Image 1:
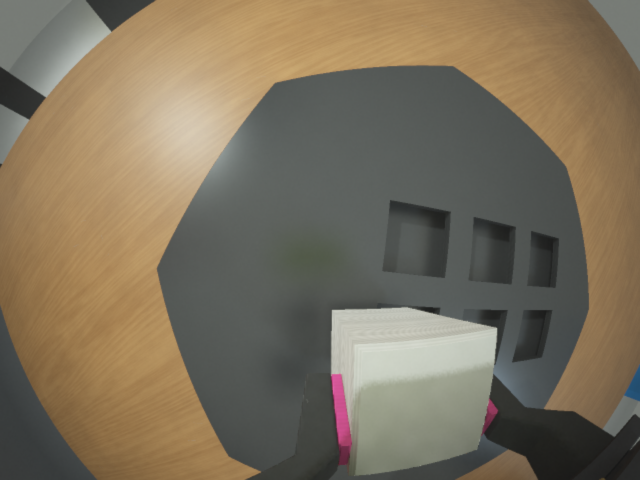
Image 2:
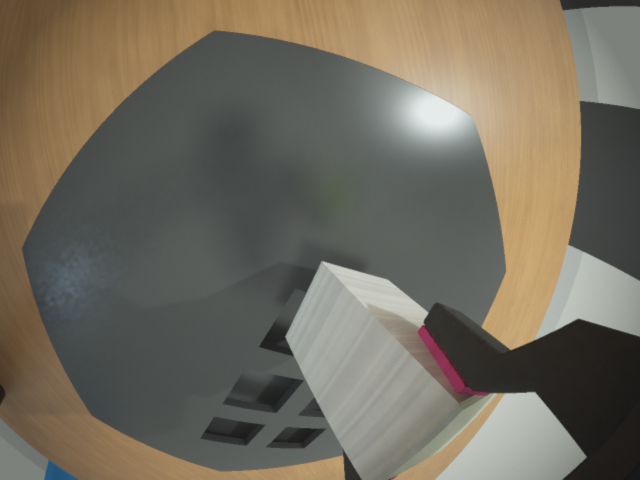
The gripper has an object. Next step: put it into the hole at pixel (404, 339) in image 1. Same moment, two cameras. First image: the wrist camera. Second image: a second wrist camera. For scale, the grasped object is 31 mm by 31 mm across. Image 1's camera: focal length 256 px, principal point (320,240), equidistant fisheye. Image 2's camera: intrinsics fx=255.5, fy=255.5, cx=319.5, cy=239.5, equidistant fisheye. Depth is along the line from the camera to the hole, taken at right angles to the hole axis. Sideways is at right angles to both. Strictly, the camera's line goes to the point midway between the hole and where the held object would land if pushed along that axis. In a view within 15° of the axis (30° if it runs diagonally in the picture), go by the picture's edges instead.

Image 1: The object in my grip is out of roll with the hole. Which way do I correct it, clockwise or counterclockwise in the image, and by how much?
Clockwise, by 7°.
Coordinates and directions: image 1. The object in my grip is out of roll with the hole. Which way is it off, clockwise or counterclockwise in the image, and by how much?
Counterclockwise, by 7°.
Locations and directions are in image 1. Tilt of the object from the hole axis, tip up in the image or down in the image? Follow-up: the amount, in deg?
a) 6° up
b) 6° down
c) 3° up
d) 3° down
b
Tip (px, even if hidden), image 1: (369,345)
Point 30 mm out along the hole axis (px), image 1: (433,363)
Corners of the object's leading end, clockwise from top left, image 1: (334,312), (403,310), (400,374), (333,379)
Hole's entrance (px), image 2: (308,330)
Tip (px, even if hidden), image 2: (337,306)
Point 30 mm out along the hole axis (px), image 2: (333,384)
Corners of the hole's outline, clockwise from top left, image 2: (295,288), (356,311), (319,362), (258,347)
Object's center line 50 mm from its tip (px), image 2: (426,412)
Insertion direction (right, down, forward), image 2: [-0.31, -0.34, 0.89]
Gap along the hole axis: 8.2 mm
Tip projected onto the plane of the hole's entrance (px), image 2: (329,294)
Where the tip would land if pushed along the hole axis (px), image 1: (365,339)
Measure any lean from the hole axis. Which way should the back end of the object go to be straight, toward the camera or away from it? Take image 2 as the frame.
Toward the camera, by 4°.
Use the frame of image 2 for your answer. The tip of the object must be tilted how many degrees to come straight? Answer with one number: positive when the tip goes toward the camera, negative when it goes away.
-4°
